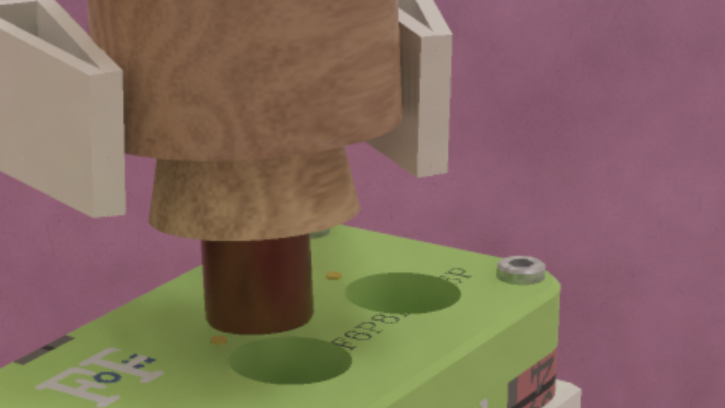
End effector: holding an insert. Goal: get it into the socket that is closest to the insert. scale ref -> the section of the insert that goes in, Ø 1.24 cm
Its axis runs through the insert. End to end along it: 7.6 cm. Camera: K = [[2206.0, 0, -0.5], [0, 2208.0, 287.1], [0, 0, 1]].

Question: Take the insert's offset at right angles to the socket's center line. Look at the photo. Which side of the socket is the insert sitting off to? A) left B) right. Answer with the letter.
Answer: A
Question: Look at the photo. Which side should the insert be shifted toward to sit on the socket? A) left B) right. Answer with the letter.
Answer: B
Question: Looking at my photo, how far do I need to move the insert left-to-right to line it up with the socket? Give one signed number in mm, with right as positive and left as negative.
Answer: +3.4 mm
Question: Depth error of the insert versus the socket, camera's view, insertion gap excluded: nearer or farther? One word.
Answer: farther
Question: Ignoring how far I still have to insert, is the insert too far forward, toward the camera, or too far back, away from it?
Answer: It's too far back.
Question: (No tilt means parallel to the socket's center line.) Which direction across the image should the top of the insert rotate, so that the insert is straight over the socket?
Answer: Right
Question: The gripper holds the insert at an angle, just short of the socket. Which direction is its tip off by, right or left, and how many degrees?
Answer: Right, 3 degrees
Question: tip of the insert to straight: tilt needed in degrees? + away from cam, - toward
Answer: +5°
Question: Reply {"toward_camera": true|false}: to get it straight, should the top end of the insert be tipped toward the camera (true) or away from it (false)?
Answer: {"toward_camera": true}
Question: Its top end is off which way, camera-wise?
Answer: Away from the camera.
